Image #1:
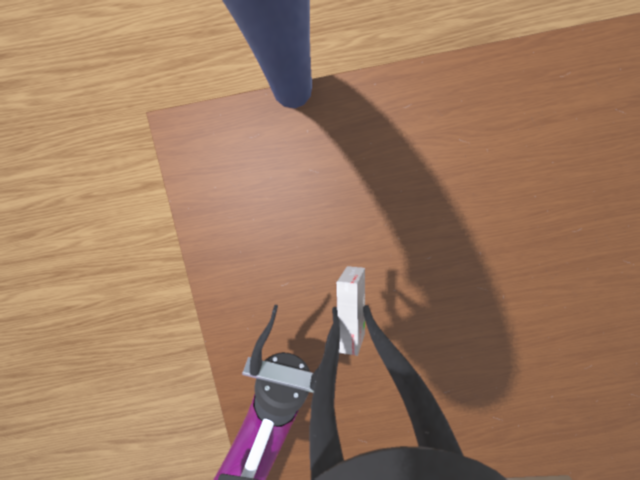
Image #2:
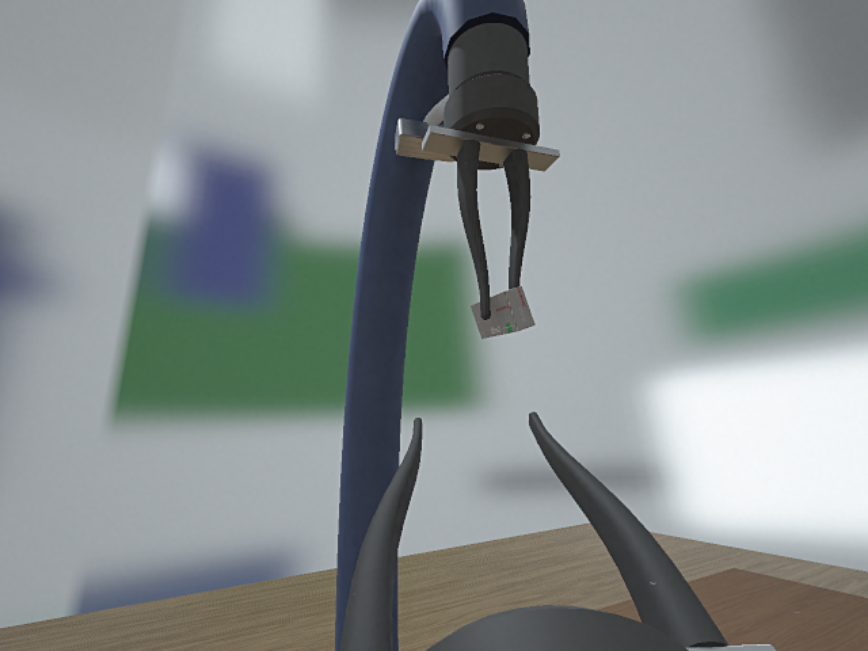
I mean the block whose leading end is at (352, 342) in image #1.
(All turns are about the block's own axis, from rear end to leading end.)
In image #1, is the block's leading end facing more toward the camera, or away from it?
Away

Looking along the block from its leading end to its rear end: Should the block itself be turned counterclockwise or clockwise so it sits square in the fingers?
Clockwise

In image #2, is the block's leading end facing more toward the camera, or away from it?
Toward
